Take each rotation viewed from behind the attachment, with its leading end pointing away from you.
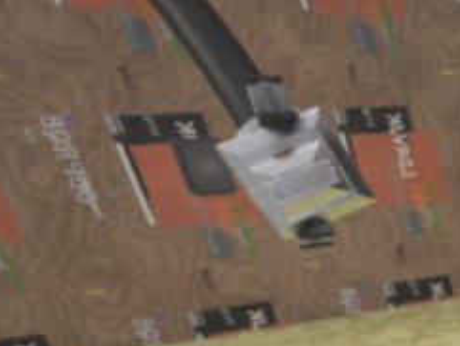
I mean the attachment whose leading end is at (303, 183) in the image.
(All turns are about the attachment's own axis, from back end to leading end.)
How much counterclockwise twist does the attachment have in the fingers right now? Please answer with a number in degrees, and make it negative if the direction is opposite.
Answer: -18
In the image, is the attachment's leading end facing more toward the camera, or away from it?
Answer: Toward
